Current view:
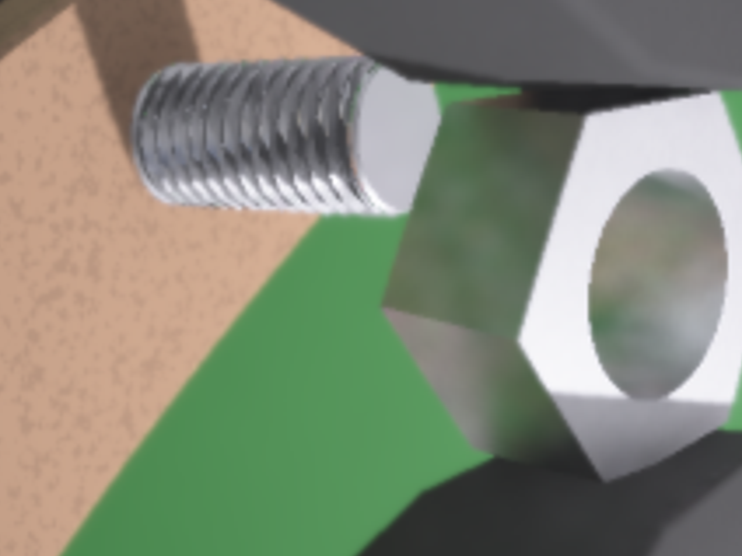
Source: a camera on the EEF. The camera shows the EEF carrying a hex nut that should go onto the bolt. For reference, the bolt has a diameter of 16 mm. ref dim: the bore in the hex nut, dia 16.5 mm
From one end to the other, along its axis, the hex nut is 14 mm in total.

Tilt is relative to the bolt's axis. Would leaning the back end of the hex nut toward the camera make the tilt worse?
Yes

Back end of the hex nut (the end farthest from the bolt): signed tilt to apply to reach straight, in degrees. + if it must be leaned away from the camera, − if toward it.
14°

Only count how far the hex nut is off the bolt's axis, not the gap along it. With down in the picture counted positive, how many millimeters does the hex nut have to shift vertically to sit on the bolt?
-10.5 mm

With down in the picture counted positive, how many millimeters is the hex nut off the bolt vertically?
10.5 mm

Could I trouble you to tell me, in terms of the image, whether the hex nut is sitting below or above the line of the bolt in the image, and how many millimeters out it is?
Below, 10.5 mm

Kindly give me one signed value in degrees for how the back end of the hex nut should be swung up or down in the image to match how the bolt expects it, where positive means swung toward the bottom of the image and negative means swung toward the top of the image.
-5°

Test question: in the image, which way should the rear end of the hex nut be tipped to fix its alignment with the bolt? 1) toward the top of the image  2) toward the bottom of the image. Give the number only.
1

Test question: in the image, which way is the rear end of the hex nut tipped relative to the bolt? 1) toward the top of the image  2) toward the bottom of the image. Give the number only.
2

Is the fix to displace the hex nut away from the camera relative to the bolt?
Yes

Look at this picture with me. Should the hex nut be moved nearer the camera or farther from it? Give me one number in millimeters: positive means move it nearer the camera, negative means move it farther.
-17.8 mm
